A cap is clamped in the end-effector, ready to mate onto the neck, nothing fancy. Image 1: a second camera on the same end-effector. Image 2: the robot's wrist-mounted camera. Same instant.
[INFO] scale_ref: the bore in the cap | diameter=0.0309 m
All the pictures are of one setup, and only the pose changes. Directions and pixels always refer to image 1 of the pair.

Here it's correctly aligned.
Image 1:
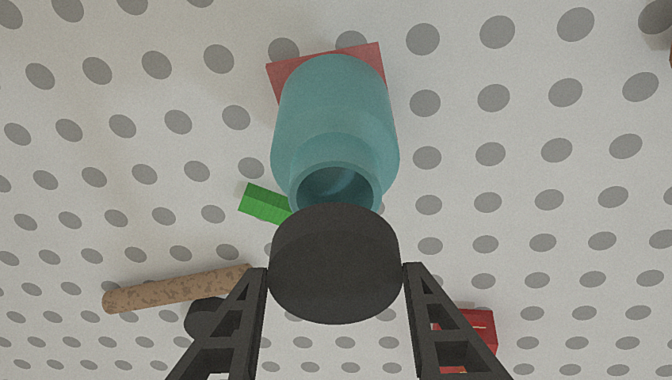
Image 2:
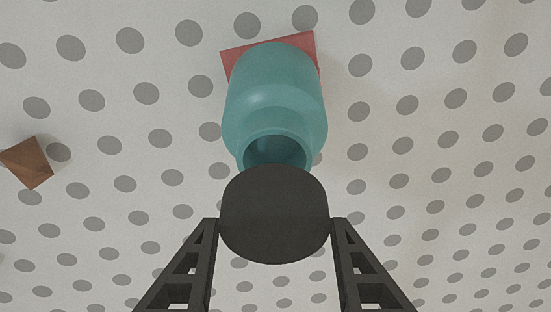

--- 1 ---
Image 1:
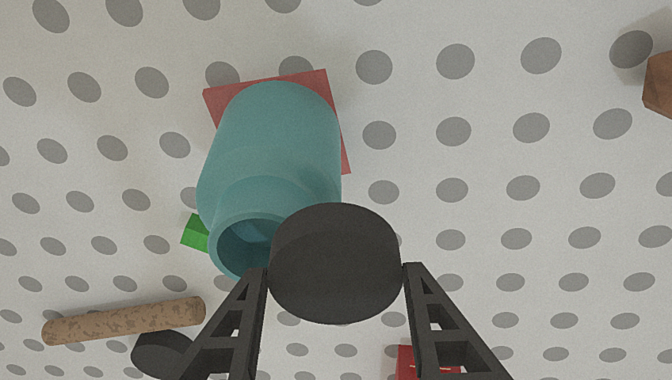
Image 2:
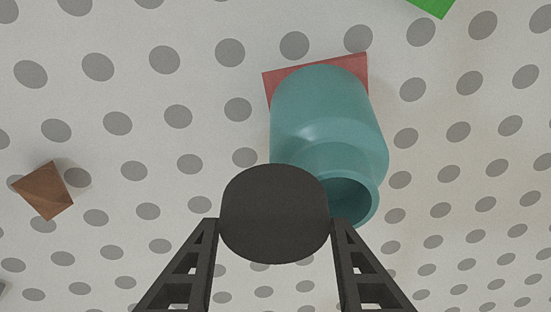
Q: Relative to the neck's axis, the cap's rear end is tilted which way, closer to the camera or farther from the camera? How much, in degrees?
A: 0 degrees

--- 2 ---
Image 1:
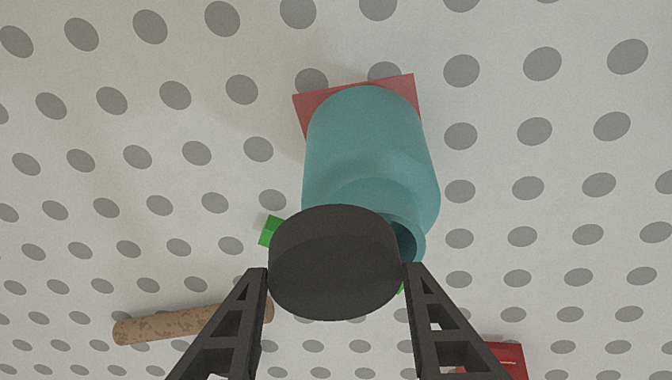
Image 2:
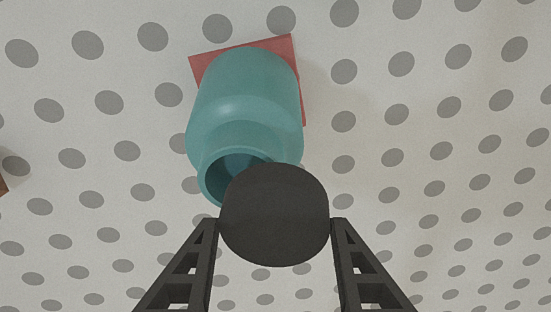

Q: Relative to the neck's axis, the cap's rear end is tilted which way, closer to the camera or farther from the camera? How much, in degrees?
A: Farther, 5 degrees
